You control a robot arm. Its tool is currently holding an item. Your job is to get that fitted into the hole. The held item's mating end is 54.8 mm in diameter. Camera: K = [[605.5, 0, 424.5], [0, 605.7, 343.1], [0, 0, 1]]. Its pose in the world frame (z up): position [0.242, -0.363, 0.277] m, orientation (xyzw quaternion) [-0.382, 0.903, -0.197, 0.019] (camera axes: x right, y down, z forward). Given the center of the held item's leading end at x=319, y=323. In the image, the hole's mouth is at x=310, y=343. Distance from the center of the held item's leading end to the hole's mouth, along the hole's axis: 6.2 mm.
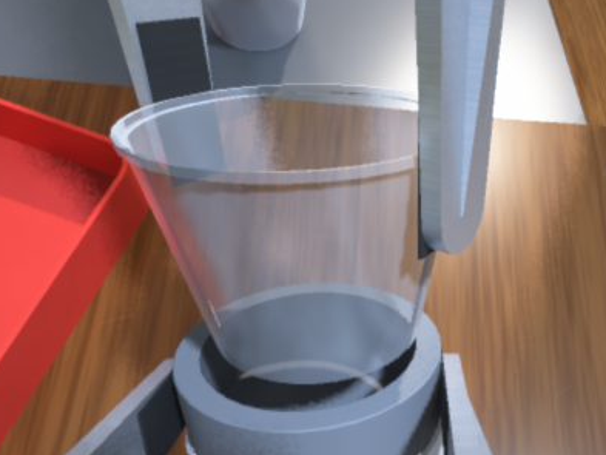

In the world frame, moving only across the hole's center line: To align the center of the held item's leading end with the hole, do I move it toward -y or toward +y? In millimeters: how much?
+y, 2.5 mm
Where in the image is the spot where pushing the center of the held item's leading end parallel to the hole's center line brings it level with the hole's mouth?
x=321, y=342
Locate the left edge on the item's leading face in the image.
x=216, y=333
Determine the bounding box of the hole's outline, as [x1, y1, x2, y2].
[199, 292, 416, 412]
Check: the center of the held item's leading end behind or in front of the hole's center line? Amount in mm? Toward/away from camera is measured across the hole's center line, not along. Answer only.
Behind, 0.1 mm
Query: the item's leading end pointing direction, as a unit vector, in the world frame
[-0.46, 0.34, -0.82]
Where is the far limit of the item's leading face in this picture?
x=313, y=278
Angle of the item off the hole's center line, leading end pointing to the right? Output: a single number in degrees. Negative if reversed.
0
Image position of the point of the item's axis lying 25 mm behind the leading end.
x=311, y=239
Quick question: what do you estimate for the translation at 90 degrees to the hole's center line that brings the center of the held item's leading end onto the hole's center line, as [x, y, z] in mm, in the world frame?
[1.7, 2.5, 0.1]
